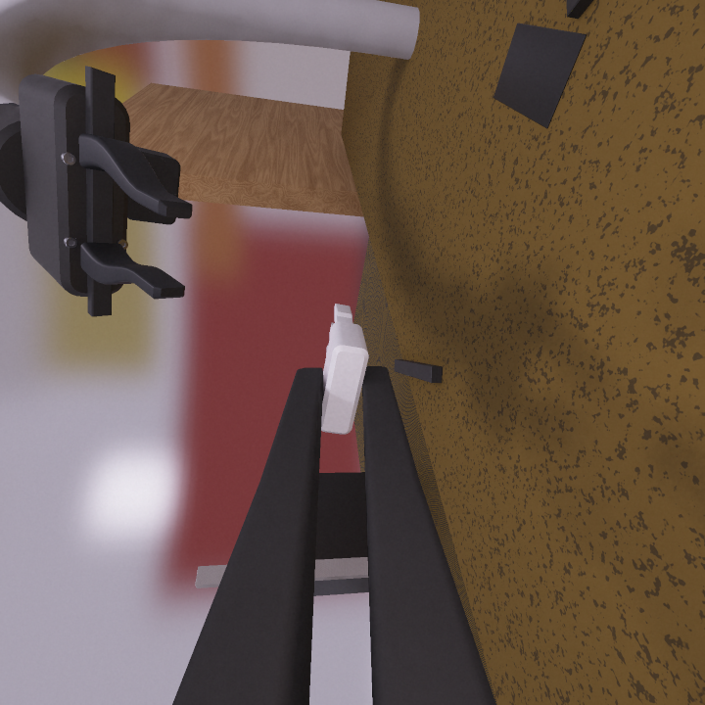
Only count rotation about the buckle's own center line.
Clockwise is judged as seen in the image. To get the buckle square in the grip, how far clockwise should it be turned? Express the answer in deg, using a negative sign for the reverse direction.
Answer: -13
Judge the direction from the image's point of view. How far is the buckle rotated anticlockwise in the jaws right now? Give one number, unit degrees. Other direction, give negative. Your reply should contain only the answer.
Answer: -13
